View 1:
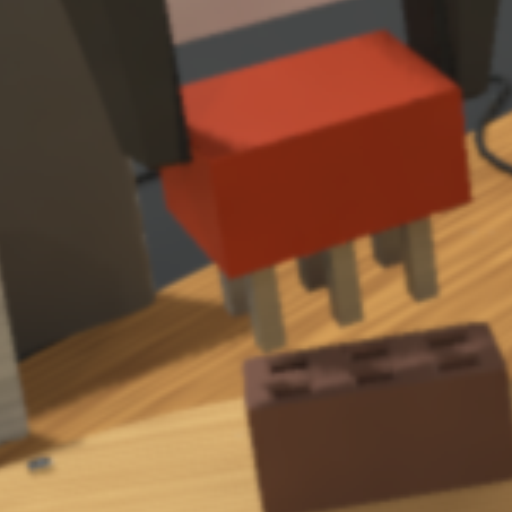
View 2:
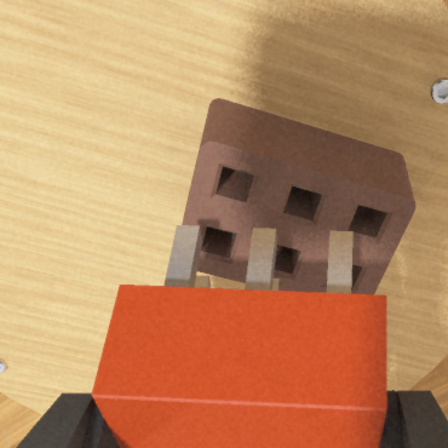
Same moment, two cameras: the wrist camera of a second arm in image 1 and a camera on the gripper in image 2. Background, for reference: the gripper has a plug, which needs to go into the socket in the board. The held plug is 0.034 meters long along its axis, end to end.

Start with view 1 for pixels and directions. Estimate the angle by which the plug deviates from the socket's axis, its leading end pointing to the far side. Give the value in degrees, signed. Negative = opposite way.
15
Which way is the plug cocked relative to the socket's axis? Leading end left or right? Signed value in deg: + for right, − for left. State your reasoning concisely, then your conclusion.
Leading end at (331, 301)
30 mm back along its center line: (305, 117)
If it were straight, that would be at (301, 101)
The difference has a component of 2.2 px right
At about 7.1 px/mm, that's 2.2 / 7.1 = 0.3 mm
Its rear end leans asin(0.3 / 30) = 1° that way, so its leading end points left
Answer: -1
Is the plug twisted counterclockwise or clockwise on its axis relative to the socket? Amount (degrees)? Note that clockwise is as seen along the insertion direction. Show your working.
Across its leading end, its midline runs from (243, 330) to (416, 273)
Matched to the socket, that would run from (237, 316) to (425, 287)
So it's rolled about 18° counterclockwise
Answer: Counterclockwise, 18°
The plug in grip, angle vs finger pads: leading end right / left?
Right
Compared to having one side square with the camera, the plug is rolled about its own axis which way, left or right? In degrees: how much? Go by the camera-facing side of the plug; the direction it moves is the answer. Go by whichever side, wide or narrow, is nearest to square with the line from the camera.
Right, 19°
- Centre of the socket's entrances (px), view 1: (371, 363)
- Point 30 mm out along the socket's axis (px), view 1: (341, 166)
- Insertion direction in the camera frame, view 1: [0.13, 0.96, 0.24]
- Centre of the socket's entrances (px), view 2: (292, 234)
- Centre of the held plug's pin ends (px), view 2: (267, 261)
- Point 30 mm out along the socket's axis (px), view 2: (292, 347)
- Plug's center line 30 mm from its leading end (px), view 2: (248, 421)
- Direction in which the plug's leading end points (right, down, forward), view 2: [0.06, -0.84, 0.54]
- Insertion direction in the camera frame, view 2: [-0.01, -0.69, 0.73]
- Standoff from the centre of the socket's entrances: 10.2 mm
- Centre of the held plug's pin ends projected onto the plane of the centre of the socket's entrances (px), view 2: (268, 227)
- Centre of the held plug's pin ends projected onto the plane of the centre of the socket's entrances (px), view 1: (341, 368)
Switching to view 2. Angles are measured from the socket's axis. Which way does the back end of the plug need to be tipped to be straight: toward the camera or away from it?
The back end needs to be tipped toward the camera.
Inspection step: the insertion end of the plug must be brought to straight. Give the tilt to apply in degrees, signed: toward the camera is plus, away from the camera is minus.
-14°
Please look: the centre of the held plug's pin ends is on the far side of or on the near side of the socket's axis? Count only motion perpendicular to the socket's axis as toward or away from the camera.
Near side
